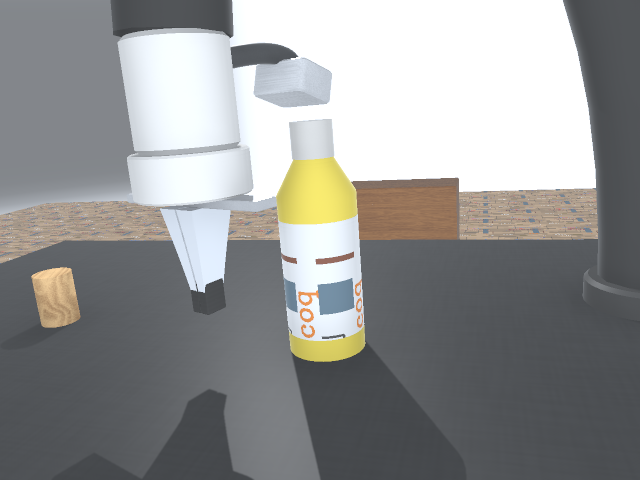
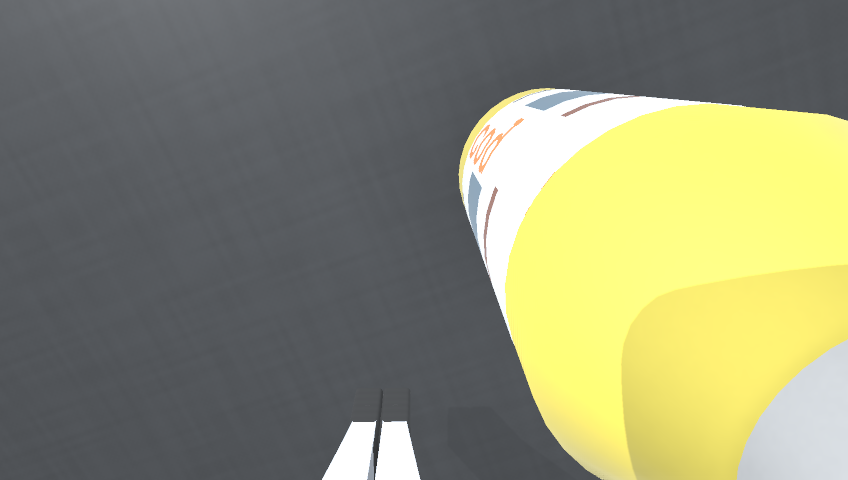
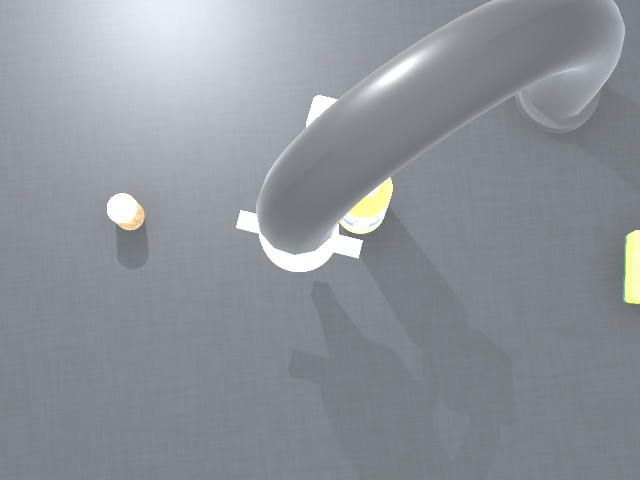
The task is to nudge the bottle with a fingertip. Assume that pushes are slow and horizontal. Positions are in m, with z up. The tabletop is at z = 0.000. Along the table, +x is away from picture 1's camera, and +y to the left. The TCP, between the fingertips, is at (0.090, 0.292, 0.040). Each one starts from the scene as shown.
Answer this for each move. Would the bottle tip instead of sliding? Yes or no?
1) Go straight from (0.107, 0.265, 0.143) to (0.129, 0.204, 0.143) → Yes
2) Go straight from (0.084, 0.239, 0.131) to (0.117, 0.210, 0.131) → Yes
